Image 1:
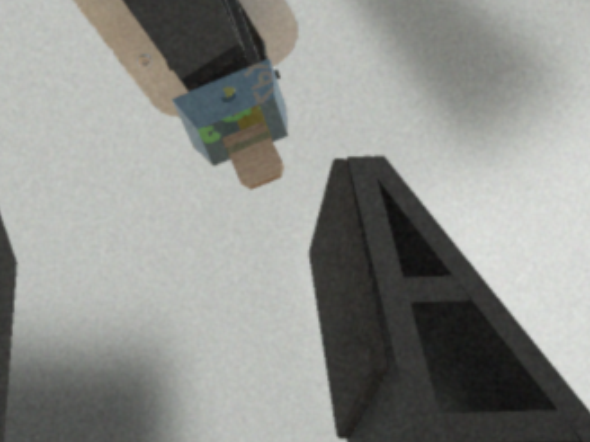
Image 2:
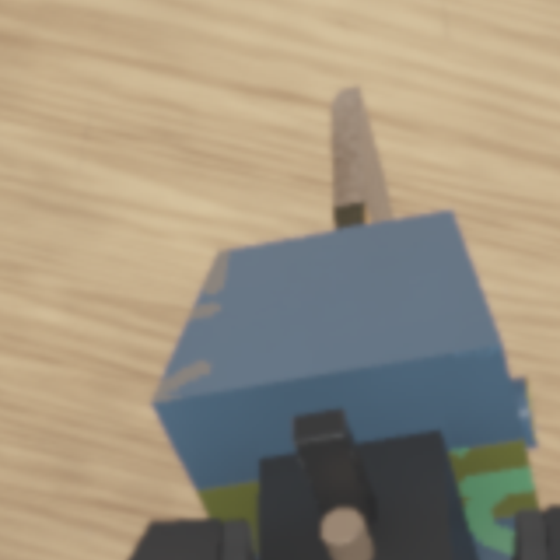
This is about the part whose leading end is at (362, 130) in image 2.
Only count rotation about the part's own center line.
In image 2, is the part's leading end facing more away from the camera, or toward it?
away

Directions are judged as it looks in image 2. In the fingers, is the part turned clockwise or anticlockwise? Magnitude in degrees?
10° anticlockwise

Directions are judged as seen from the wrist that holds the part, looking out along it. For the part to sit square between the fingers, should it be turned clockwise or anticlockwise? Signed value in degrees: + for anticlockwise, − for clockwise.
-10
